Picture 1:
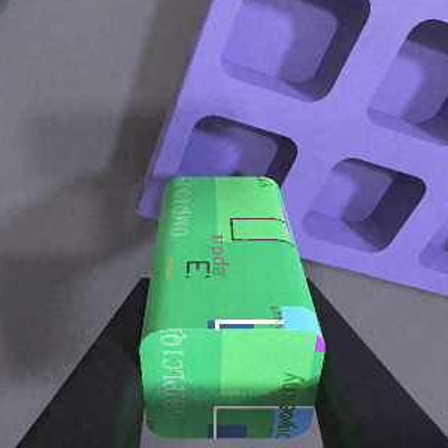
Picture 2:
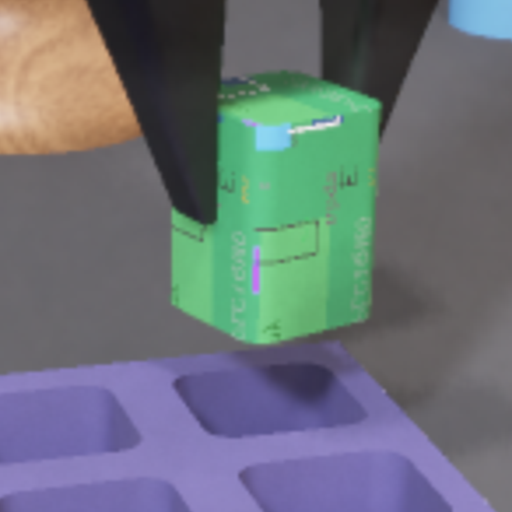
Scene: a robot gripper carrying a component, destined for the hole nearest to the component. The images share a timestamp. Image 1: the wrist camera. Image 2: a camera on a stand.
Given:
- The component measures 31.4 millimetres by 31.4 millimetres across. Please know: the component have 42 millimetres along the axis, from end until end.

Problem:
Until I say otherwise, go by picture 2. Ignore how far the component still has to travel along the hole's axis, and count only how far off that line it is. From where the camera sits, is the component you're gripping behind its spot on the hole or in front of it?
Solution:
Behind

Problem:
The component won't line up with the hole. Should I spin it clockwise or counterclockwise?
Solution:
Spin it 19° clockwise.

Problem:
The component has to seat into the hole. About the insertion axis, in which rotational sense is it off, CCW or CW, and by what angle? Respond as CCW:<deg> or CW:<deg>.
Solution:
CCW:19

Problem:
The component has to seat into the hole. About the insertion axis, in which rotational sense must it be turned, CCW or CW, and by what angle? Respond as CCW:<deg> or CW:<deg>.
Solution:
CW:19
